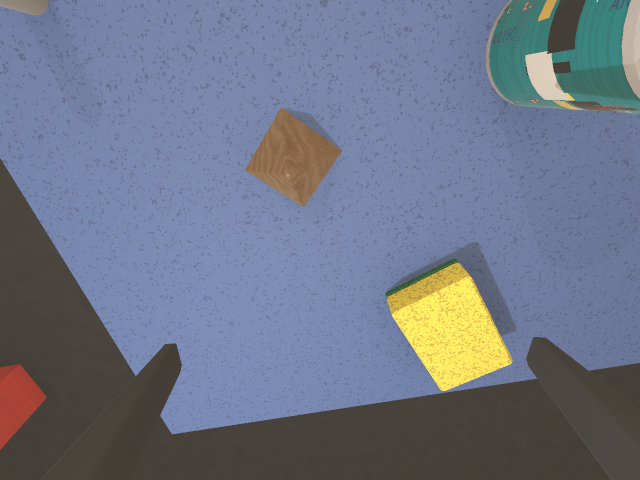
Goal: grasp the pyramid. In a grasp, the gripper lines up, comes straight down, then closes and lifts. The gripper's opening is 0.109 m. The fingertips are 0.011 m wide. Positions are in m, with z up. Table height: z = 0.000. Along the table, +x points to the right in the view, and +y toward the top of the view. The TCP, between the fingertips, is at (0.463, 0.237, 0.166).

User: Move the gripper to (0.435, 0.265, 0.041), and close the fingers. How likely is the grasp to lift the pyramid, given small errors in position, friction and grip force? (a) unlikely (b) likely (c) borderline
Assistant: c

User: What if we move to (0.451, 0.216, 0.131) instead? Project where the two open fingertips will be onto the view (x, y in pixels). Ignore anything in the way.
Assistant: (191, 330) and (440, 326)

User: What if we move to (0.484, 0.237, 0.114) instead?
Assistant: (268, 270) and (506, 266)

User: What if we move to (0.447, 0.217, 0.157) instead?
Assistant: (155, 377) and (456, 372)
